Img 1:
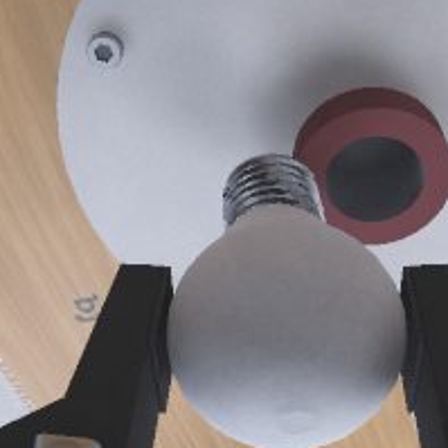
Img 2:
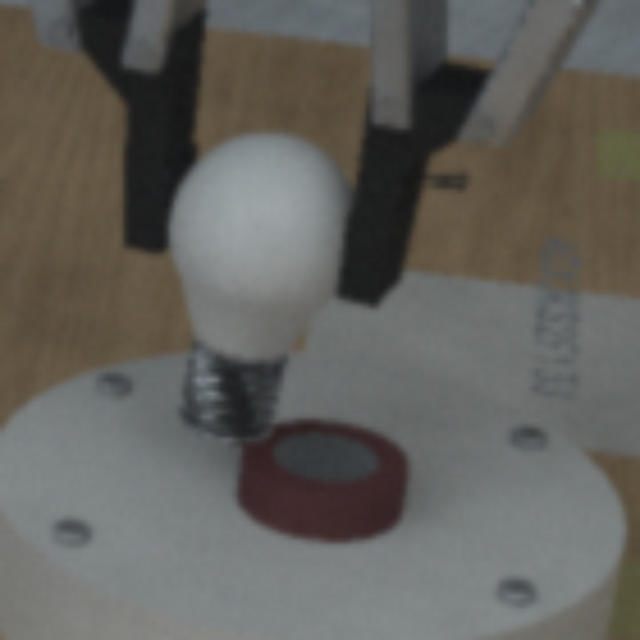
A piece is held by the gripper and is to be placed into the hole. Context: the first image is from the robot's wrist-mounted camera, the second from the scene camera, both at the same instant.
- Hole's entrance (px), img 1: (374, 180)
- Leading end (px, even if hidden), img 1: (270, 192)
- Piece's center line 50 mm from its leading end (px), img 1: (295, 408)
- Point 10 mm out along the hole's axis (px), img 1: (381, 211)
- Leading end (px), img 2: (224, 423)
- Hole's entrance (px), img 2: (326, 457)
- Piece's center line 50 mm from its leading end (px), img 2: (280, 156)
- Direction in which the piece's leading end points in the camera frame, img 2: [-0.12, 0.80, 0.59]
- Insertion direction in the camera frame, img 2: [-0.05, 0.82, 0.56]
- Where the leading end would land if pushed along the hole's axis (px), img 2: (223, 433)
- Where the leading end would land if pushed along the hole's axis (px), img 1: (270, 186)
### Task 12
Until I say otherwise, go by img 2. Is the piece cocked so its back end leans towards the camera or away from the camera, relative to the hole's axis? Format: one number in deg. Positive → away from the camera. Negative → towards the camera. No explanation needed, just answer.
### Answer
-1.3
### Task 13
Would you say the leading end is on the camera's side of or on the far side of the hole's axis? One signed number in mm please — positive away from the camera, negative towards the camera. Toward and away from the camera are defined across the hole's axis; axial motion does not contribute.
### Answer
+4.5
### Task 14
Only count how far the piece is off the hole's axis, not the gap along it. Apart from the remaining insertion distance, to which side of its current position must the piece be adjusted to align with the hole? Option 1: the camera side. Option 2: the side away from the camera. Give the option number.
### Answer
1
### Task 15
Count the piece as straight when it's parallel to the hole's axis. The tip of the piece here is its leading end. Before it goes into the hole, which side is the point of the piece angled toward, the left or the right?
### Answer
It's angled toward the left.
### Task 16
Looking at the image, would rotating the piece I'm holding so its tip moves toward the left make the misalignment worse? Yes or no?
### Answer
Yes
